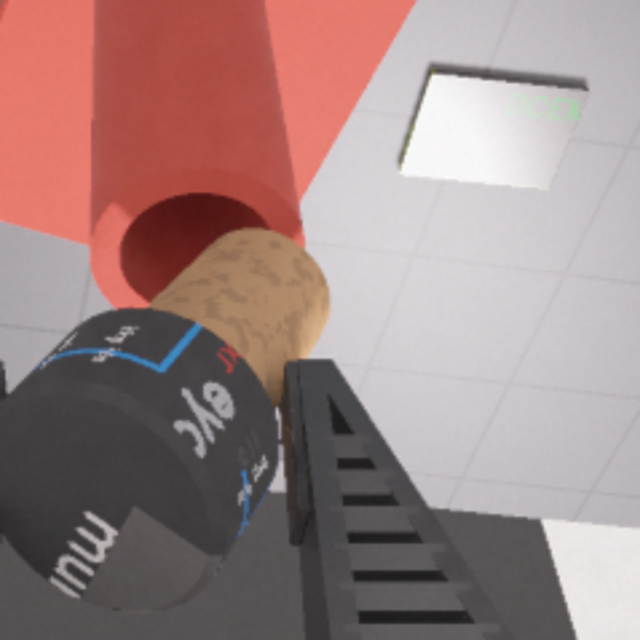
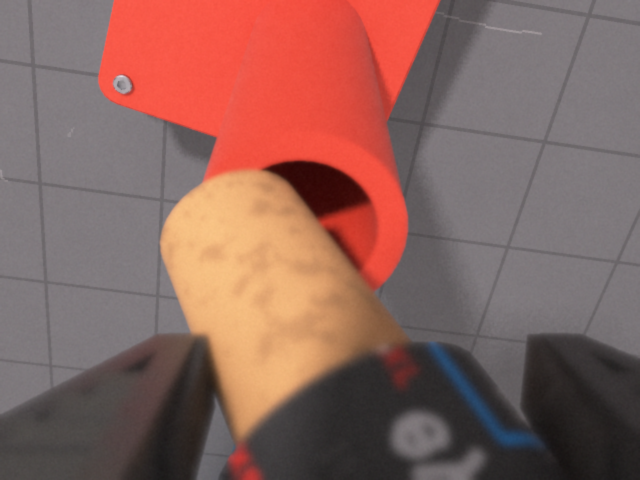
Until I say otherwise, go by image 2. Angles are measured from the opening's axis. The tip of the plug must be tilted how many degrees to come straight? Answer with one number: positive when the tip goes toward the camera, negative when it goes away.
-9°

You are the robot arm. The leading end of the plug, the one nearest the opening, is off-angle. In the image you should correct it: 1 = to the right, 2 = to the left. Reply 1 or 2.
1

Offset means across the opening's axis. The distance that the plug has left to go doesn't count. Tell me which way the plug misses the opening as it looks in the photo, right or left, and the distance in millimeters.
Left, 7.6 millimeters

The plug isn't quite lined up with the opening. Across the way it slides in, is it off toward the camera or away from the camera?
toward

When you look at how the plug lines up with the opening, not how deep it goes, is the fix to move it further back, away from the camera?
Yes

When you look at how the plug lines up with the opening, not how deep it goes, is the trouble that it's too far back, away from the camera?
No
